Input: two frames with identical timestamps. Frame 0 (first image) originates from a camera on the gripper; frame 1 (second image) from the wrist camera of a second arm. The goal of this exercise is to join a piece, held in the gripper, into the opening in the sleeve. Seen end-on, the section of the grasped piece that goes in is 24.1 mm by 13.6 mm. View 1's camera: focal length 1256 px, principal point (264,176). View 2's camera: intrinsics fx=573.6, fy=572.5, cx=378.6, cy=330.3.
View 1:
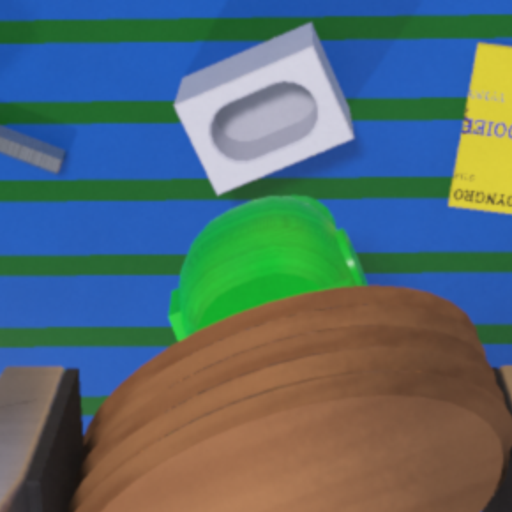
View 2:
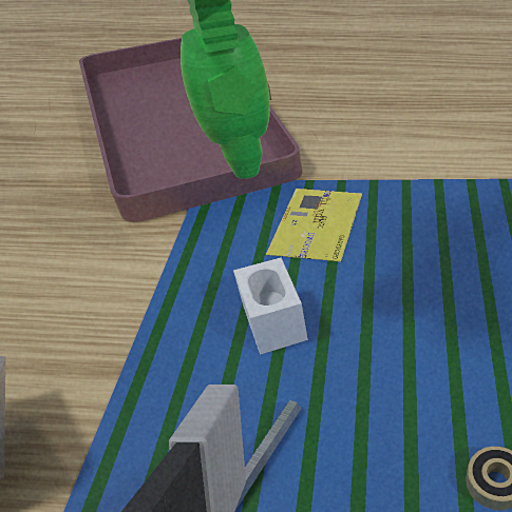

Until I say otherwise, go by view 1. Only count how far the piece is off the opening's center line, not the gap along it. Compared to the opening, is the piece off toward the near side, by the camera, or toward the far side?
Toward the far side, 2 mm.
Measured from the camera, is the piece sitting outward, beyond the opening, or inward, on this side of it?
Outward
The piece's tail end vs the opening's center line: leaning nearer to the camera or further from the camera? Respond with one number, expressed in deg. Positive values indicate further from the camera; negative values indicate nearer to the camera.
-0.8
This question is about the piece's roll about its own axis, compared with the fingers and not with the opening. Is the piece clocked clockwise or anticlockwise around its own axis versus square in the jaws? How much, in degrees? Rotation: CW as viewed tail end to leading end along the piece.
22.3° anticlockwise
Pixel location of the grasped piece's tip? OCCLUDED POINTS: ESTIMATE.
(267,227)
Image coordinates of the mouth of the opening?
(264,122)
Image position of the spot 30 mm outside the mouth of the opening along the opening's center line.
(261,166)
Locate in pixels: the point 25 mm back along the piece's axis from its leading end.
(270,283)
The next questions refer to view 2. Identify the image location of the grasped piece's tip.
(245,168)
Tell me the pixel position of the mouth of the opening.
(266,285)
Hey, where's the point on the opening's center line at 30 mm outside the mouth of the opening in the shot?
(253,232)
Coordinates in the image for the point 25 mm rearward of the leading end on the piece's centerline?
(230,102)
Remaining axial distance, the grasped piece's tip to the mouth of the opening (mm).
59 mm
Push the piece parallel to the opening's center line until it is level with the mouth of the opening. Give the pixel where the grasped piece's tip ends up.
(270,283)
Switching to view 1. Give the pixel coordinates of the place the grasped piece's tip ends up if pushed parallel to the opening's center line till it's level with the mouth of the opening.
(271,129)
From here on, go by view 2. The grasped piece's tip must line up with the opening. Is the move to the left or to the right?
Left
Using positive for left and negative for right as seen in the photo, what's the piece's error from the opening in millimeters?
-2 mm
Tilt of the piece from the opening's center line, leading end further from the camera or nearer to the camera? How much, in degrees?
2.1° nearer
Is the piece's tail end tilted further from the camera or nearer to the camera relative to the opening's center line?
Further
